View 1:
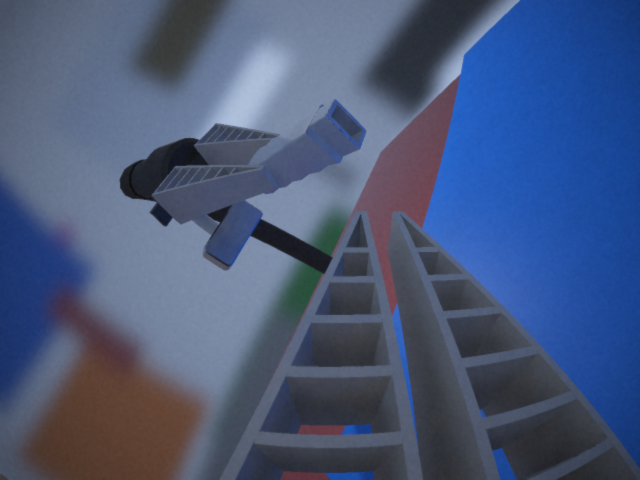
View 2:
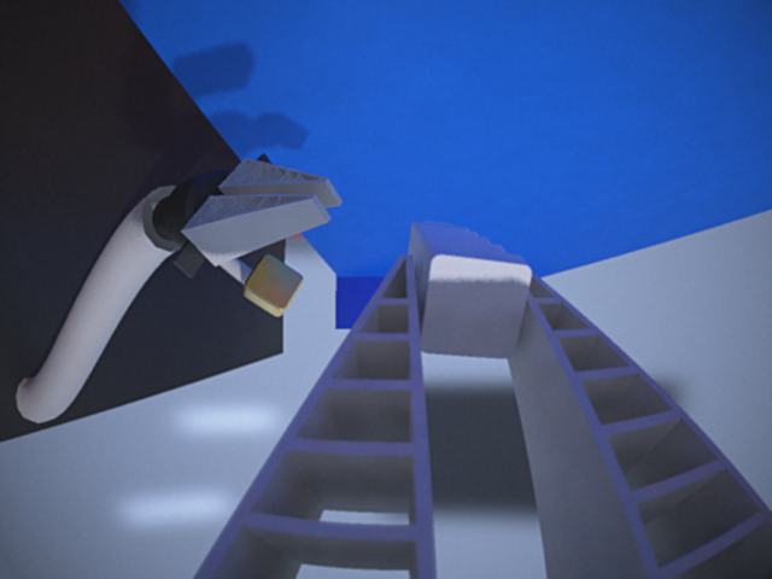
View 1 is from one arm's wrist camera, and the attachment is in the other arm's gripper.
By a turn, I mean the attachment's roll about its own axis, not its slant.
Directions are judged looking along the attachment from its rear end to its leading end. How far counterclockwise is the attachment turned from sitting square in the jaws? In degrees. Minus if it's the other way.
-6.2

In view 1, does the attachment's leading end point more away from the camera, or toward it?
toward
